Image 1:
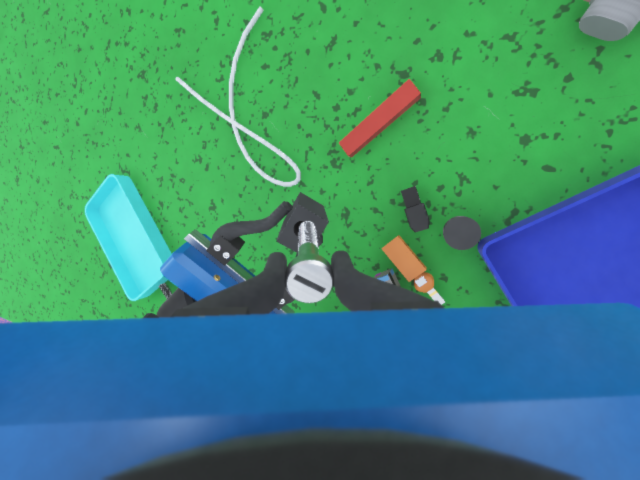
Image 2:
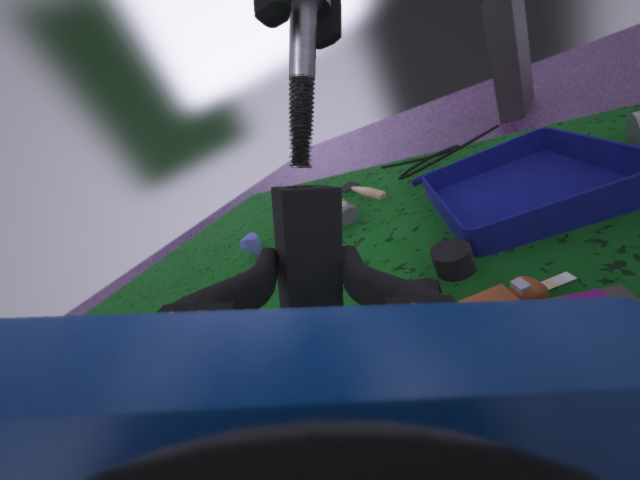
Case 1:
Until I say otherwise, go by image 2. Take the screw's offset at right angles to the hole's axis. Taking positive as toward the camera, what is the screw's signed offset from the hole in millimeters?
-4.0 mm

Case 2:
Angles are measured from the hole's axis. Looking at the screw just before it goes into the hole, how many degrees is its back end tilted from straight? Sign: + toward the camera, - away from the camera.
+3°

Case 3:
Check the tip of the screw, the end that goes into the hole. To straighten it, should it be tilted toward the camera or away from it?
Toward the camera

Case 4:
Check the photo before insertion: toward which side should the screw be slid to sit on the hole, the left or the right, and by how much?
The left, 0.7 mm

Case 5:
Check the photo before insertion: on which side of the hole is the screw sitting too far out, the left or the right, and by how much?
The right, 0.7 mm

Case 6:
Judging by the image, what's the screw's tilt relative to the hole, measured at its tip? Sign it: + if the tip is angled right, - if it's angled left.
-4°

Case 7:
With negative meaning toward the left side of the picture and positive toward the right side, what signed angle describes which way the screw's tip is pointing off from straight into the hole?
-4°
